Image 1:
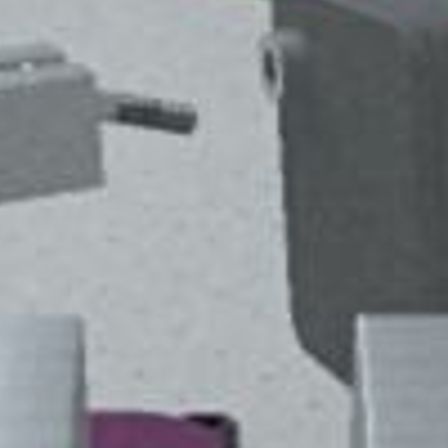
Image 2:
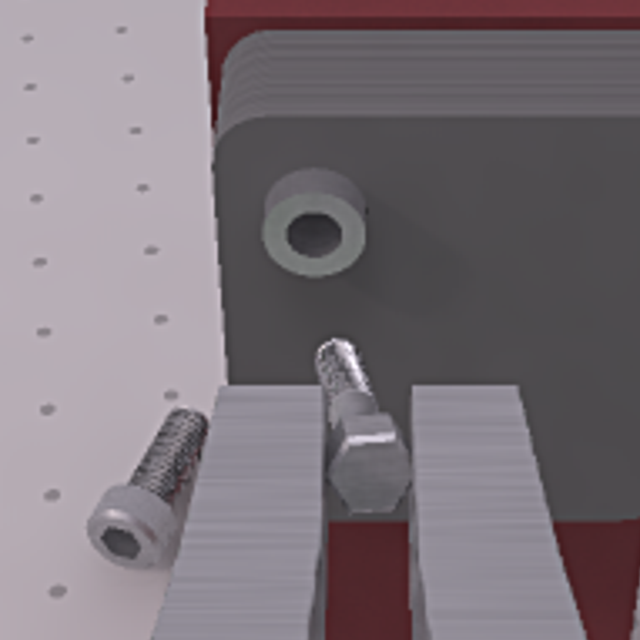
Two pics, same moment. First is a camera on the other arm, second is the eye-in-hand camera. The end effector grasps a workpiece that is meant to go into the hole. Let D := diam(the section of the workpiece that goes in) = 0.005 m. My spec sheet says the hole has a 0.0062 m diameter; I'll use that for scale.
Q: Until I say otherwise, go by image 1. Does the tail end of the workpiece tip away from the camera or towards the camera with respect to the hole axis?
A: towards

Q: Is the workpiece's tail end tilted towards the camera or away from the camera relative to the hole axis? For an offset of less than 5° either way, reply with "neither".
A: towards

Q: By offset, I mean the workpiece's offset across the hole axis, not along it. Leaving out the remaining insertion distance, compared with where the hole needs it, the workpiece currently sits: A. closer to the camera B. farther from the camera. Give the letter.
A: A

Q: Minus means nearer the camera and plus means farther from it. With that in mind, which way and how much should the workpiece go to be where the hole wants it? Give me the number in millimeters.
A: +1.3 mm

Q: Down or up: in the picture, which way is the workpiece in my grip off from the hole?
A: down

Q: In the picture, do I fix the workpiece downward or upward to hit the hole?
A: Fix it upward in the picture.

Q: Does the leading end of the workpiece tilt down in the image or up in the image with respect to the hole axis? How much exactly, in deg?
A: down, 16°

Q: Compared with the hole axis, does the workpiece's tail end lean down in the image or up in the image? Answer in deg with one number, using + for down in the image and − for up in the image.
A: -16
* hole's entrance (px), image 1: [270, 68]
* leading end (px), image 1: [191, 120]
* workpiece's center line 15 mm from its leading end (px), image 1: [104, 105]
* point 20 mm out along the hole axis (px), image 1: [148, 84]
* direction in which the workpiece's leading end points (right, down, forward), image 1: [0.87, 0.10, 0.47]
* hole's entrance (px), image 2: [314, 235]
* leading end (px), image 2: [337, 360]
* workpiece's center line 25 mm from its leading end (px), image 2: [368, 460]
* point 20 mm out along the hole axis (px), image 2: [309, 352]
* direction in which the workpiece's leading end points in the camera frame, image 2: [-0.13, -0.40, 0.91]
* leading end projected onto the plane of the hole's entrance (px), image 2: [339, 277]
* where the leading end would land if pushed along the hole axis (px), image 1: [278, 108]
